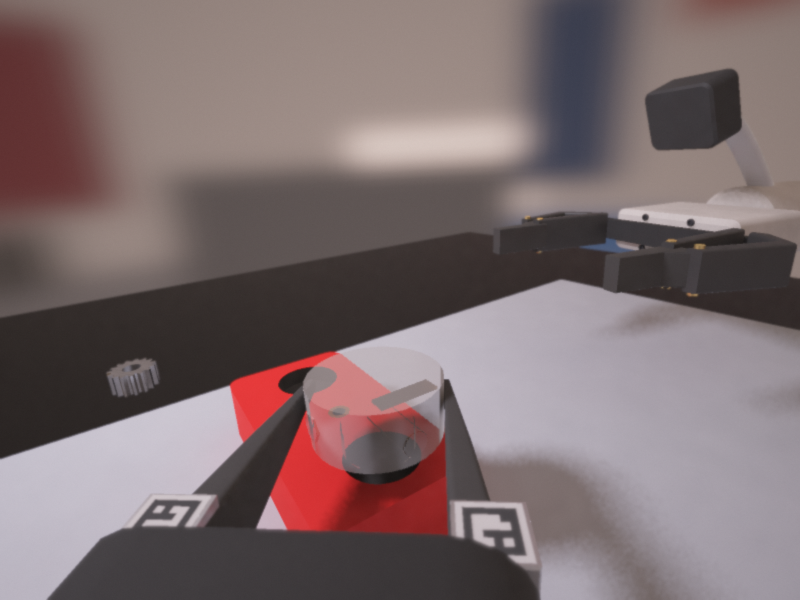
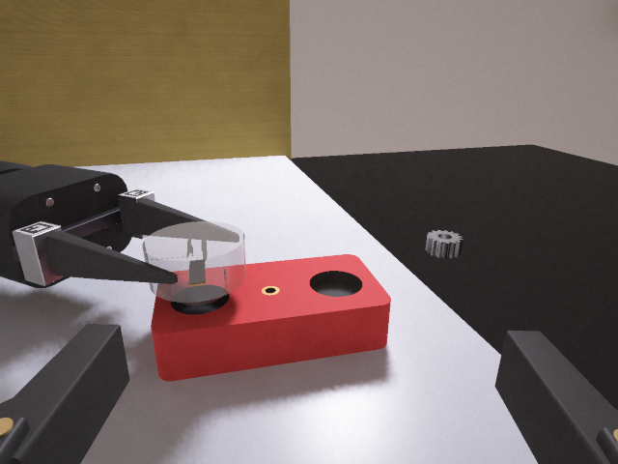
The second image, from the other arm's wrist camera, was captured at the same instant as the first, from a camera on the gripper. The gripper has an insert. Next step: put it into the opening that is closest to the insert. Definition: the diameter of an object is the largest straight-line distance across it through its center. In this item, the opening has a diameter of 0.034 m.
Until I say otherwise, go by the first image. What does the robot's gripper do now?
It's lined up and straight, so push it straight in.
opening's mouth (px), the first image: (381, 455)
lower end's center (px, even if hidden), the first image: (379, 447)
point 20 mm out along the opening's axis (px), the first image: (378, 415)
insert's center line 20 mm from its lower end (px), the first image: (376, 406)
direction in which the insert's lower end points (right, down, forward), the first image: [0.05, 0.95, 0.31]
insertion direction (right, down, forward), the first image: [0.05, 0.95, 0.31]
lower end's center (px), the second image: (200, 291)
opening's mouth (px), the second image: (200, 298)
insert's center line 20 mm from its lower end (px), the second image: (197, 261)
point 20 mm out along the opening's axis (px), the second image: (197, 268)
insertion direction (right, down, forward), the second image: [-0.01, 0.93, 0.38]
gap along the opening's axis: 4.2 mm
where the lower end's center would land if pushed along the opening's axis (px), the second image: (201, 298)
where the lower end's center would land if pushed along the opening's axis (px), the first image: (379, 455)
